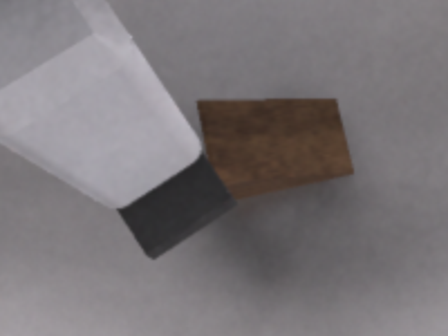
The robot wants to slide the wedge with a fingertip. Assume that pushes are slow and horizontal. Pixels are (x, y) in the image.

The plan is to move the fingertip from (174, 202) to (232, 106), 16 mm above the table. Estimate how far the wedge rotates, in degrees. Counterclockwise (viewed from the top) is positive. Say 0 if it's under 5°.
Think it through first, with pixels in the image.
In the image, it goes mostly up.
The center of mass is at (262, 146). Projected to the push's height, it's at (260, 140).
The push's line passes left of the center of mass.
Pushing up, left of the center of mass, turns it clockwise.
Answer: -22
